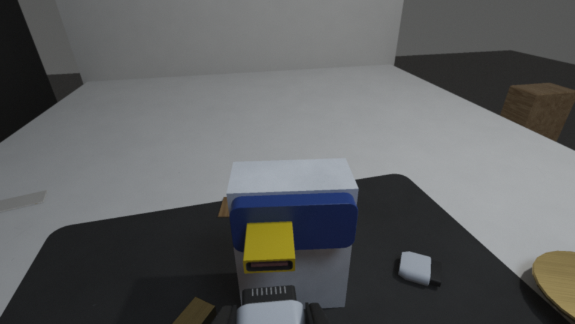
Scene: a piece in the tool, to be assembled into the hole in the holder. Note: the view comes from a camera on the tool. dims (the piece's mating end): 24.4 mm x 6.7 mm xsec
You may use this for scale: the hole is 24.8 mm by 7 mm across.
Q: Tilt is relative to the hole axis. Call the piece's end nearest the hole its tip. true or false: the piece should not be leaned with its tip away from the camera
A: false
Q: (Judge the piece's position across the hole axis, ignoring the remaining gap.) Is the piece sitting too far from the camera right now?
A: No
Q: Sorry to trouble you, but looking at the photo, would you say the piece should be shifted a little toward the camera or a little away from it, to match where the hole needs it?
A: away
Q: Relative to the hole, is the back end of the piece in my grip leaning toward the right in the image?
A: Yes
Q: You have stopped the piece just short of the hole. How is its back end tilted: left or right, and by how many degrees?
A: Right, 3.6°
